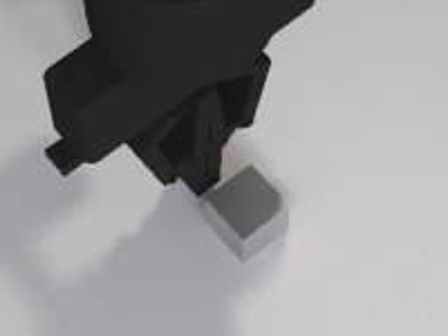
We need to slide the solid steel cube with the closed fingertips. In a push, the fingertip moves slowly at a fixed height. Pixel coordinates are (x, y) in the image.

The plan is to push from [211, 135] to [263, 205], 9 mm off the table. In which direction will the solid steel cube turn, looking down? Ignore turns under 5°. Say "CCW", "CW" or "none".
CW
